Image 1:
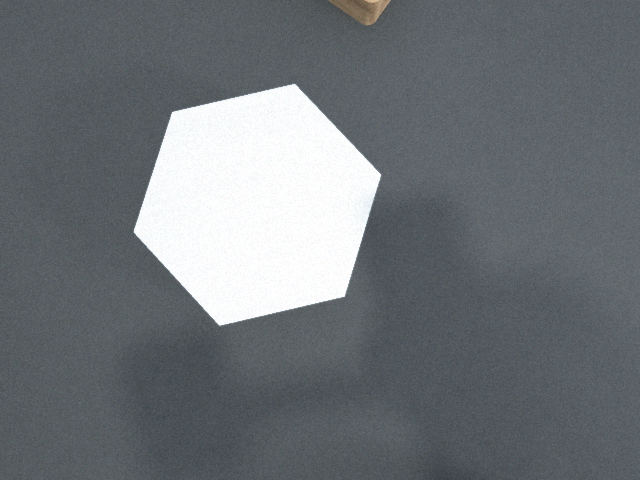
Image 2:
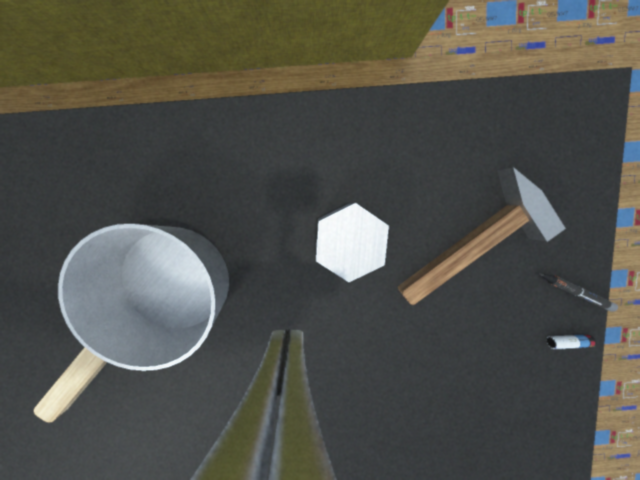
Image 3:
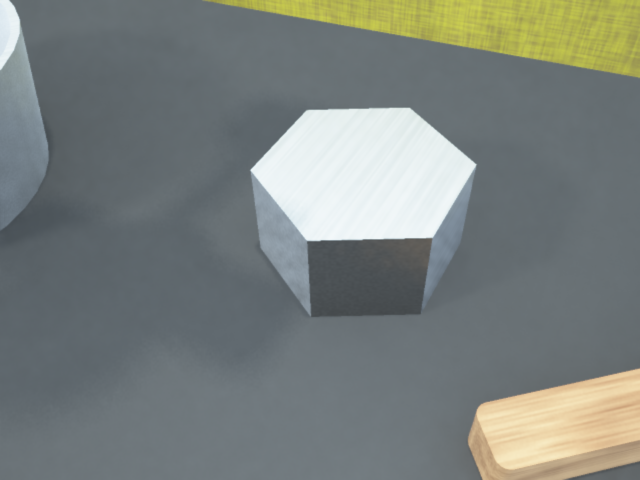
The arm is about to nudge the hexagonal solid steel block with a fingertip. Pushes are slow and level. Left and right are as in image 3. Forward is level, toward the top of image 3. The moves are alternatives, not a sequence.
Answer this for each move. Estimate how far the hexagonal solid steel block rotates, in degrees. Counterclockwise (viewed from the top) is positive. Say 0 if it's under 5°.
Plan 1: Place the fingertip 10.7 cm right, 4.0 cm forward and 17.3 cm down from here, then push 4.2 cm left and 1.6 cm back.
25
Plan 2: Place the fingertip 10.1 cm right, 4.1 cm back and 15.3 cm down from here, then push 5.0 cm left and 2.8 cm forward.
-25
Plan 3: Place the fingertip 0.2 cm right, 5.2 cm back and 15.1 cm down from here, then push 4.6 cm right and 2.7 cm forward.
17
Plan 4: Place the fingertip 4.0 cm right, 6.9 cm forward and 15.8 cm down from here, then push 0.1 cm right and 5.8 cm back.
15
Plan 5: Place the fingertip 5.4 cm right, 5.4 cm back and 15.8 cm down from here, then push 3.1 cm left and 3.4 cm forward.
-27
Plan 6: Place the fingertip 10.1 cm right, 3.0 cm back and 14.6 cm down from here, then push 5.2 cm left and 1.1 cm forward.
-32
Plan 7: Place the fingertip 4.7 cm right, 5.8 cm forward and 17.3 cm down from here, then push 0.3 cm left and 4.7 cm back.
16
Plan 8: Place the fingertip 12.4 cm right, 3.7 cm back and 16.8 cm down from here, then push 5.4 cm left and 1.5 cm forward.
-17
